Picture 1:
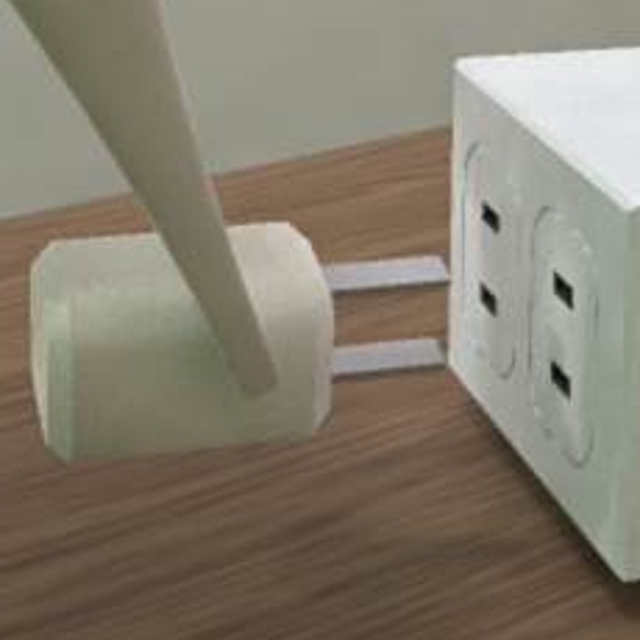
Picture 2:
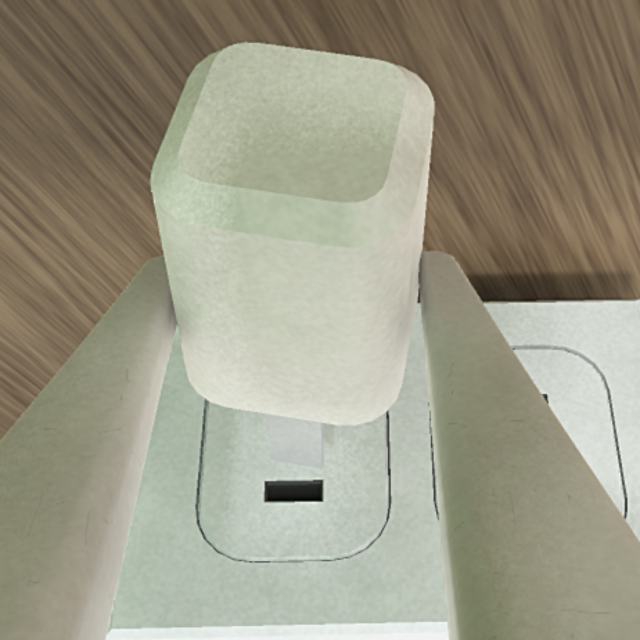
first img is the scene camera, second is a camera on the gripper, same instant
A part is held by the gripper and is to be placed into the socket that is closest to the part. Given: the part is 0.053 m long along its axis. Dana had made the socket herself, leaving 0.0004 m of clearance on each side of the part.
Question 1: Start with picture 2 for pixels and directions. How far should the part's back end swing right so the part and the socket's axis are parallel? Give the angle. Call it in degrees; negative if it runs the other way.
-1
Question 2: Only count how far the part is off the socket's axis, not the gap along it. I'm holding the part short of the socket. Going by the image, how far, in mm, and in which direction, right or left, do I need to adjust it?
2.2 mm, left
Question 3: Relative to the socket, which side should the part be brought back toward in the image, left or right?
Left
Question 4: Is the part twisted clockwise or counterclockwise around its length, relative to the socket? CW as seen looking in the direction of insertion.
Clockwise
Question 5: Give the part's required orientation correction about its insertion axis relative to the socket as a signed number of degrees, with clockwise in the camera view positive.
-11°
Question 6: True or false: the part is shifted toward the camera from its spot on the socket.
True
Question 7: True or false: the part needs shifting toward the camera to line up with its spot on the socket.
False
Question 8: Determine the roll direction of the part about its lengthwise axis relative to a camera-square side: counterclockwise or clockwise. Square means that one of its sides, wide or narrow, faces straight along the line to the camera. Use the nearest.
Clockwise
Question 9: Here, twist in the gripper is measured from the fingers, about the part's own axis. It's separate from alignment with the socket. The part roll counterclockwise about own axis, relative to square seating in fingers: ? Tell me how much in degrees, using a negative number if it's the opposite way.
-11
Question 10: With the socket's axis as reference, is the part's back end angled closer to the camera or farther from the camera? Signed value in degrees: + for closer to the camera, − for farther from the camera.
-1
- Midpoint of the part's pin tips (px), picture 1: (443, 313)
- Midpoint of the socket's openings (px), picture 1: (562, 335)
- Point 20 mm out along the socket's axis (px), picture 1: (419, 349)
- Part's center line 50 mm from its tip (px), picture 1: (64, 351)
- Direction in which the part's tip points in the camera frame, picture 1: [0.95, -0.05, 0.30]
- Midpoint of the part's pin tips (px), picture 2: (308, 415)
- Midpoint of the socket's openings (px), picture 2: (295, 448)
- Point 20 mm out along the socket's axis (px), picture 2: (286, 372)
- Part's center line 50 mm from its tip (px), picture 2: (297, 141)
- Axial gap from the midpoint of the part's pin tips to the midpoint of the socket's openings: 15.9 mm
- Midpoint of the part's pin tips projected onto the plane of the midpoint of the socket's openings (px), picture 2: (314, 472)
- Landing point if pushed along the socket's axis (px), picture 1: (556, 302)
